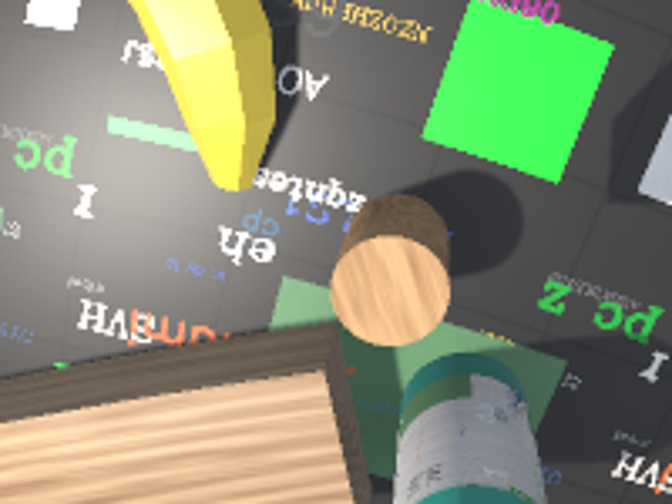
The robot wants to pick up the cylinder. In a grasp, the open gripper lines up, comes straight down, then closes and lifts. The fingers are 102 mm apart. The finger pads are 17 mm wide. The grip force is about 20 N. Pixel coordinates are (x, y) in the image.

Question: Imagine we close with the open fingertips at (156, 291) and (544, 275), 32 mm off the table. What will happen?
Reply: It's held firmly, and lifts cleanly.
